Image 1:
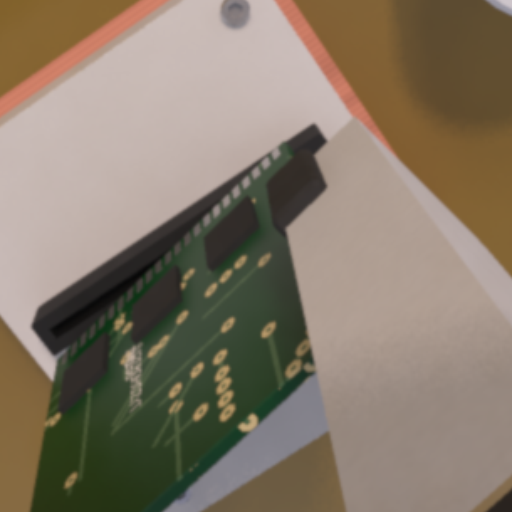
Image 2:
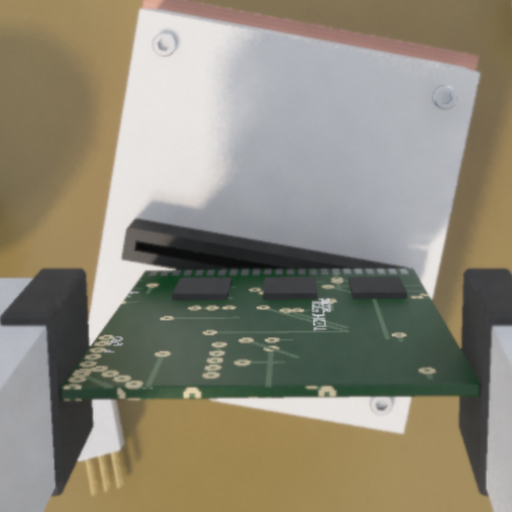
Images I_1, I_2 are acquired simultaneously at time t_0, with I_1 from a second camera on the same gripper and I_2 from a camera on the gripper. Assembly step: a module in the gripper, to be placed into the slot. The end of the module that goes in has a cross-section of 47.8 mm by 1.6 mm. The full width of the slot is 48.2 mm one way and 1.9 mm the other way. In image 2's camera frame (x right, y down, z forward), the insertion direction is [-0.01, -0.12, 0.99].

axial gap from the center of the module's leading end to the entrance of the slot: 0 mm
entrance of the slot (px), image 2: [267, 269]
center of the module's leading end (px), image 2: [279, 273]
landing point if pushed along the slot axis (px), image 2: [279, 272]
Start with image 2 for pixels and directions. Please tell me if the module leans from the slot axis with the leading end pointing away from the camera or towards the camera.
away
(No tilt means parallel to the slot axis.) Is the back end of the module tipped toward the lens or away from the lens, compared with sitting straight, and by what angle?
Toward the lens, 4°
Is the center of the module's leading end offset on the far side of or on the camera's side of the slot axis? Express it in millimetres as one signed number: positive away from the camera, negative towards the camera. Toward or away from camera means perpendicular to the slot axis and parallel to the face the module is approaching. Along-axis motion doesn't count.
0
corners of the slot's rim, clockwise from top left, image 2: [136, 240], [399, 288], [397, 298], [134, 251]
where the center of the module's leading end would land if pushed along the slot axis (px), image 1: [171, 254]
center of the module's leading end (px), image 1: [171, 255]
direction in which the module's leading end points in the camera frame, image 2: [-0.02, -0.06, 1.00]
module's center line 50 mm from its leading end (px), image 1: [180, 449]
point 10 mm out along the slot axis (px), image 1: [183, 271]
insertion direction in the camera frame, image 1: [-0.03, -0.22, 0.98]
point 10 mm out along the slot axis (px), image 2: [265, 287]
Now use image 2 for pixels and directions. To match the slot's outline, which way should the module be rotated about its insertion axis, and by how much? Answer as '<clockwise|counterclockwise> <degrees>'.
clockwise 11
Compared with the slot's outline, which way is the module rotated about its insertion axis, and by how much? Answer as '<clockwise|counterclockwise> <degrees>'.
counterclockwise 11
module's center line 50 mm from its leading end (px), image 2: [273, 373]
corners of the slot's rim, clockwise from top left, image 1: [49, 328], [315, 152], [322, 162], [57, 338]
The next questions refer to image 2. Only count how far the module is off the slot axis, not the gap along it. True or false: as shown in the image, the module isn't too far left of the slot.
True
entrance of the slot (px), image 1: [184, 247]
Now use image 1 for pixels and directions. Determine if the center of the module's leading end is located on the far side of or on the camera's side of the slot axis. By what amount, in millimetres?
far side, 1 mm
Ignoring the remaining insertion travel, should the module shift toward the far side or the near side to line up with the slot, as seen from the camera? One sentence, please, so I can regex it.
It should shift toward the near side.
